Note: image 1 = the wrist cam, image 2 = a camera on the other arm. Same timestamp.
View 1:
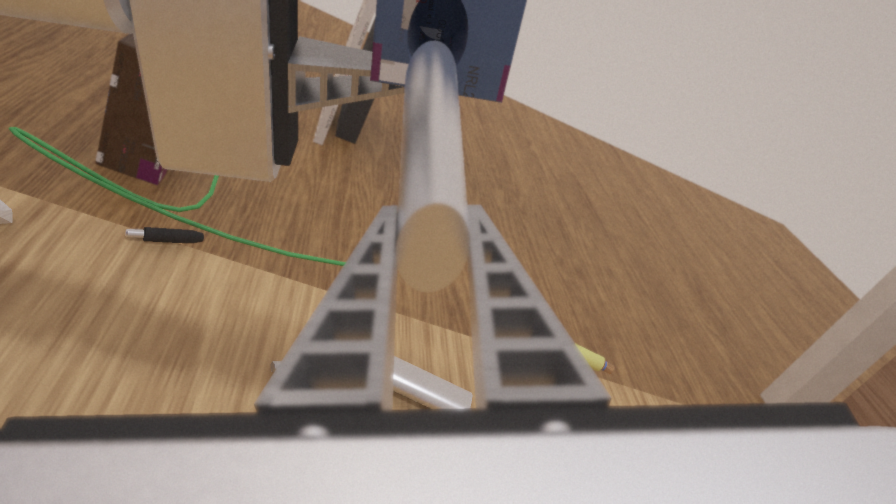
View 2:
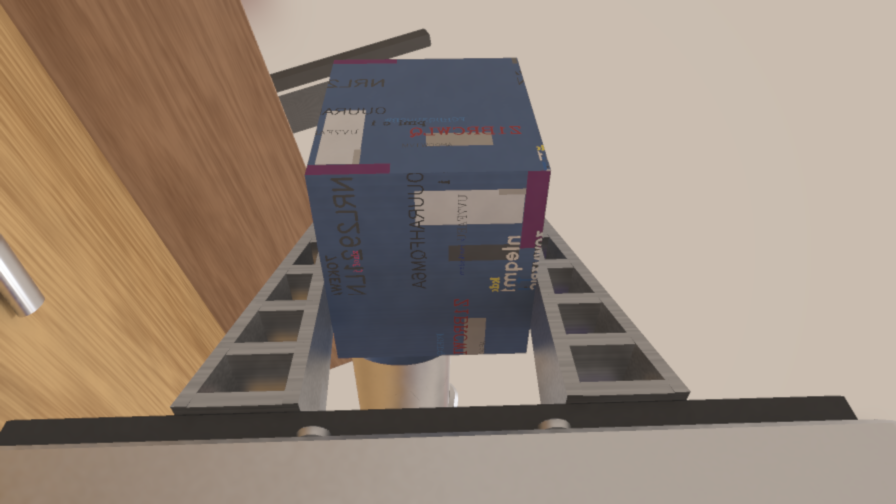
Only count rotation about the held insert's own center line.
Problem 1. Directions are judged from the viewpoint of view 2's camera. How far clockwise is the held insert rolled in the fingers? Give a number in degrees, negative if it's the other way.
-7
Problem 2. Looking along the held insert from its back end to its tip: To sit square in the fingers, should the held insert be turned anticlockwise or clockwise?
anticlockwise
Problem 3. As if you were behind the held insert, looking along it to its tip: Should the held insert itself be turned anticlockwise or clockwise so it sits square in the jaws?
anticlockwise
